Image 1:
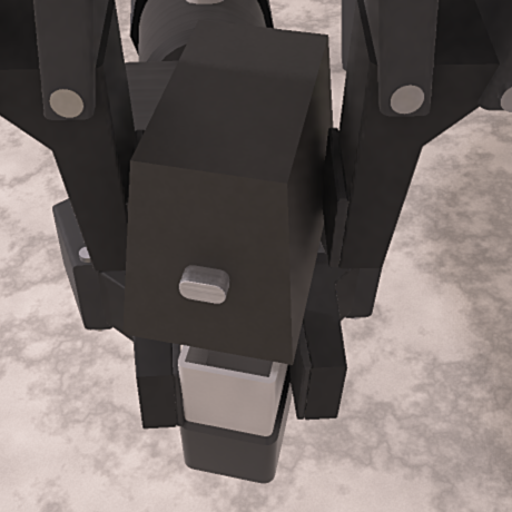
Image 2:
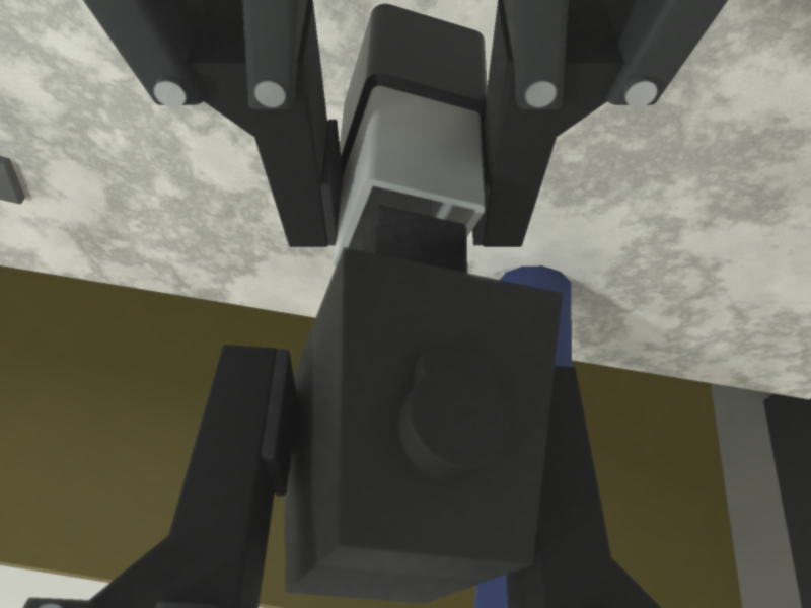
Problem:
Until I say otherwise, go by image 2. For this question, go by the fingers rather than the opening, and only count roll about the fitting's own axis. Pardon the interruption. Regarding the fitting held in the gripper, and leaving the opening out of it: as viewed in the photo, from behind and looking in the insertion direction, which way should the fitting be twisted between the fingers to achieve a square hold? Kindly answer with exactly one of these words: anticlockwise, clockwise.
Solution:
anticlockwise
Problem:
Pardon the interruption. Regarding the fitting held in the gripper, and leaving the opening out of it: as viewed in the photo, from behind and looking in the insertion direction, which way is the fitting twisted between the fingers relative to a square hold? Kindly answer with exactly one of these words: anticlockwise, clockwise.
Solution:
clockwise
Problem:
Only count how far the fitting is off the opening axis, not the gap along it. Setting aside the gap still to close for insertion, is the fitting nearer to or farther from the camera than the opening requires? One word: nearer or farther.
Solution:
nearer
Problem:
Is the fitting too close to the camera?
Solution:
Yes.
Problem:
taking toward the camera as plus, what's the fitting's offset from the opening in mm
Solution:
+1.1 mm
